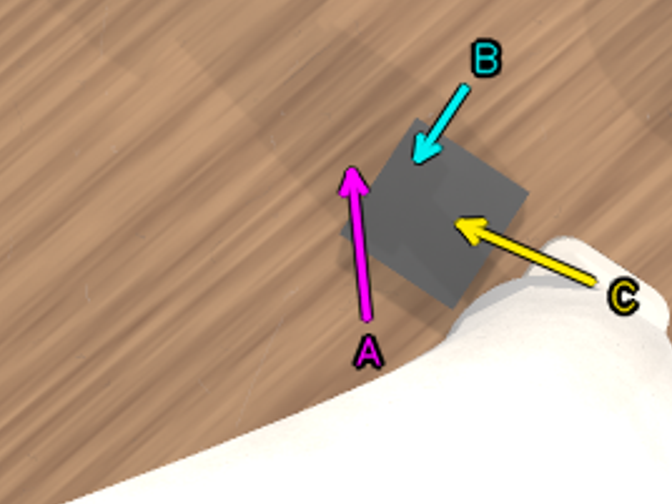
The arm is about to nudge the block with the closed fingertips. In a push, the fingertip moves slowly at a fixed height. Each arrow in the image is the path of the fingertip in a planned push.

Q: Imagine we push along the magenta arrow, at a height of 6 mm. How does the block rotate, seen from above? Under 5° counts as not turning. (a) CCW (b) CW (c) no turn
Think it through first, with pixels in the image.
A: The push goes from (367, 317) to (351, 172).
In the image, it goes mostly up.
The center of mass is at (435, 211).
The push's line passes left of the center of mass.
Pushing up, left of the center of mass, turns it clockwise.
Answer: b
